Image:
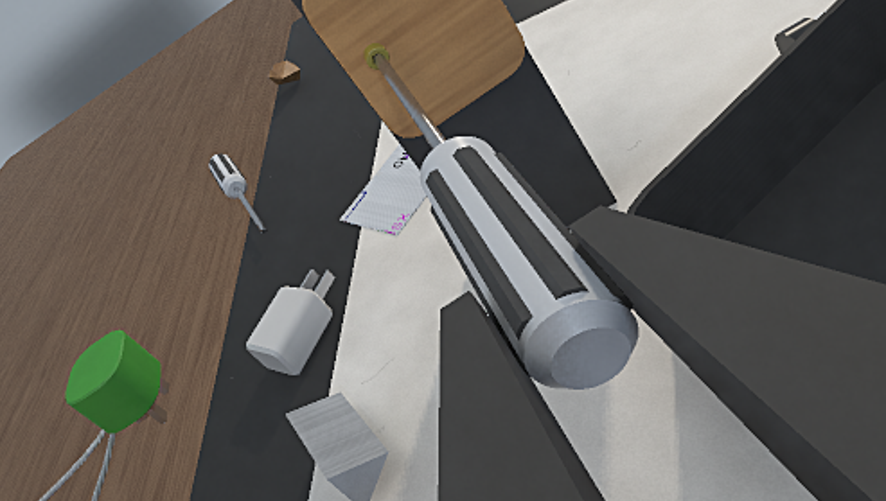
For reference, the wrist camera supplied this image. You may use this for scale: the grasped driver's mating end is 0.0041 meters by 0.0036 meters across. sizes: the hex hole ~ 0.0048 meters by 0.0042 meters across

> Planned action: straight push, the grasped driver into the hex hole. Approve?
Yes. It's lined up and straight, so guide it straight in.
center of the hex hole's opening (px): x=378, y=59
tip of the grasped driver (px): x=379, y=58
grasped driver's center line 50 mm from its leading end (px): x=418, y=114
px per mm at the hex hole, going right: 2.8
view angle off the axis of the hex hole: 23 degrees
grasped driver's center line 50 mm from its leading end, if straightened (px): x=418, y=114
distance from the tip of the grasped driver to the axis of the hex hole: 0 mm
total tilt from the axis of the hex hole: 0 degrees
